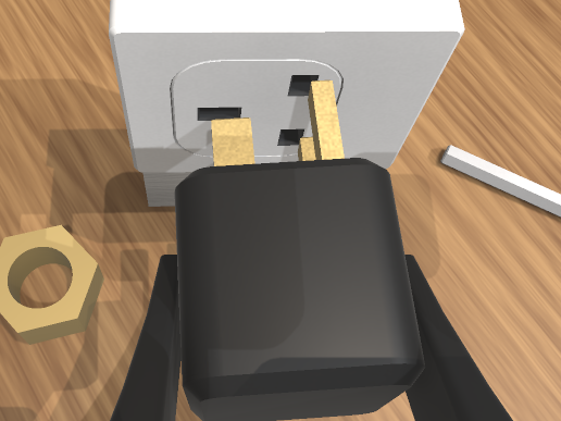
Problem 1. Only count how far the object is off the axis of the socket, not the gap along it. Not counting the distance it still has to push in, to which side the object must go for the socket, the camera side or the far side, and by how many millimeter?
To the far side, 8.0 mm.
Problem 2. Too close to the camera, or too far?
Too close.
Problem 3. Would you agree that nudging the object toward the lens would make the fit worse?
Yes
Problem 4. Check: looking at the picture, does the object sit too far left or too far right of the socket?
Too far right
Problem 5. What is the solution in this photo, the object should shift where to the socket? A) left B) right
A
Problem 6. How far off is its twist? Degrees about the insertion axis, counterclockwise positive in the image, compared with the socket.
+2
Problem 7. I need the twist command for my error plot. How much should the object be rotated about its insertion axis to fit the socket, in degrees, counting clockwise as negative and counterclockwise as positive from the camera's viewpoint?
-2°
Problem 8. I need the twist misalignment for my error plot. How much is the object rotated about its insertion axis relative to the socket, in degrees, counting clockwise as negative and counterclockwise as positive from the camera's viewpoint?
2°
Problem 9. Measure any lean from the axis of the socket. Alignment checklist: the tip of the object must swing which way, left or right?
right
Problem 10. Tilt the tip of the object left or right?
Right
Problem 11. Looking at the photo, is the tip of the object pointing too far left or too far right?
It's pointing too far left.
